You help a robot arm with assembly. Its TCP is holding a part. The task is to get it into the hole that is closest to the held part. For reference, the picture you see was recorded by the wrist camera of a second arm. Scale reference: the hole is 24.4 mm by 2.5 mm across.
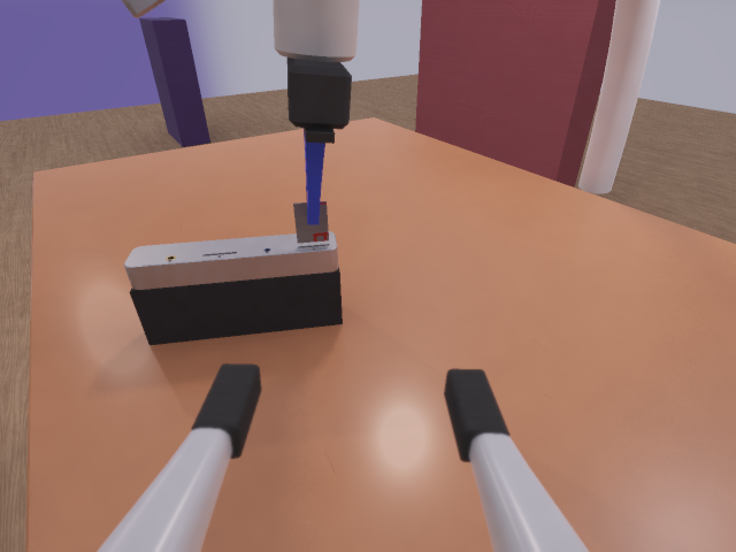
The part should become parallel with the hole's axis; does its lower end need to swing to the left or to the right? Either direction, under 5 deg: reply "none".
none
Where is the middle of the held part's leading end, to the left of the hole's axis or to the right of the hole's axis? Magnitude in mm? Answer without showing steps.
0.0 mm
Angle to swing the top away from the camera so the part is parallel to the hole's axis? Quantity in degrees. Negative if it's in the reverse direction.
0
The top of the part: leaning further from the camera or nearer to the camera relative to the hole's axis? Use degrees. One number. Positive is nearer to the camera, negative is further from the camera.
0
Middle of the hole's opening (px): x=313, y=246
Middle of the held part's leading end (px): x=313, y=241
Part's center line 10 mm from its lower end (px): x=312, y=229
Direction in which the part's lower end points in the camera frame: [0.01, 0.84, 0.54]
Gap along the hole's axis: 3.9 mm
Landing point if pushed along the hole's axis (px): x=313, y=246
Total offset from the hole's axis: 0.0 mm
